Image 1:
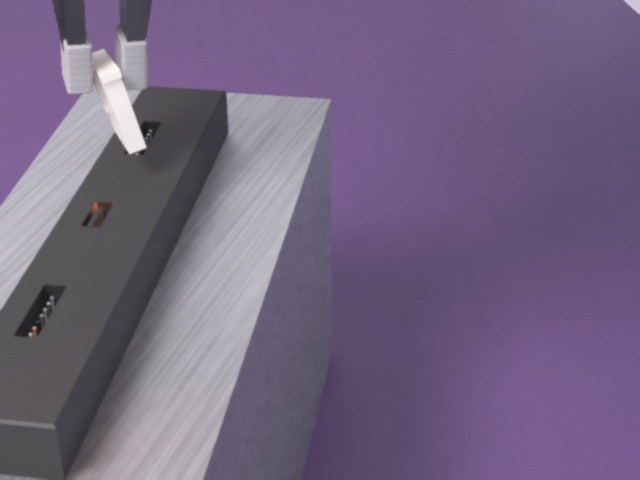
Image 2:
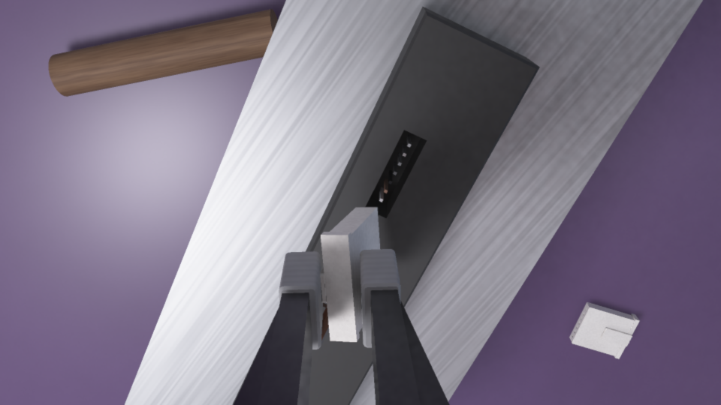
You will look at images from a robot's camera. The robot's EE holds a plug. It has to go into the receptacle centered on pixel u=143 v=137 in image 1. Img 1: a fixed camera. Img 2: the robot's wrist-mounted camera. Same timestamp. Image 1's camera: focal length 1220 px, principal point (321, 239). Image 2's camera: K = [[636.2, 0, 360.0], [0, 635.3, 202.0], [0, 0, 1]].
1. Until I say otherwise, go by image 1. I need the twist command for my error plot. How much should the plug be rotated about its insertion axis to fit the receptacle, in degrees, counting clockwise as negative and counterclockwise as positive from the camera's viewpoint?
-30.1°
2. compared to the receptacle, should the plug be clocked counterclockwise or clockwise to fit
clockwise
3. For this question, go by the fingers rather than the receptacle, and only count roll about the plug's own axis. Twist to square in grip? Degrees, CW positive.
+2.7°
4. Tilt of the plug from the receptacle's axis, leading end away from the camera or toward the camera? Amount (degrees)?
4.8° toward
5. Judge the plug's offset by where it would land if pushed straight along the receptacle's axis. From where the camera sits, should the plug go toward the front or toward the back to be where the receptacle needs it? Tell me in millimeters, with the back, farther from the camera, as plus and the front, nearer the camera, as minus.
+16.0 mm
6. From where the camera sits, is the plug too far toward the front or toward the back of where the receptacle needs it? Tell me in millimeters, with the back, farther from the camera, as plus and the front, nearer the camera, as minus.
-16.0 mm
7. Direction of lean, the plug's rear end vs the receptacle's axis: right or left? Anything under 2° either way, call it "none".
Left
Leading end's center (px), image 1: (130, 139)
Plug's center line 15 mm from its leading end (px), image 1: (113, 92)
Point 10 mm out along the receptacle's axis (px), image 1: (140, 107)
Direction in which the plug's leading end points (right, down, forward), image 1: [0.24, 0.84, 0.49]
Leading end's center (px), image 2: (370, 250)
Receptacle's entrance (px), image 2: (395, 175)
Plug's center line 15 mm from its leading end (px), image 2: (352, 272)
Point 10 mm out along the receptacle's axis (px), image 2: (395, 189)
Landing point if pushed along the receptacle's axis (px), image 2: (371, 236)
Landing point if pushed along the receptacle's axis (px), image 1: (132, 164)
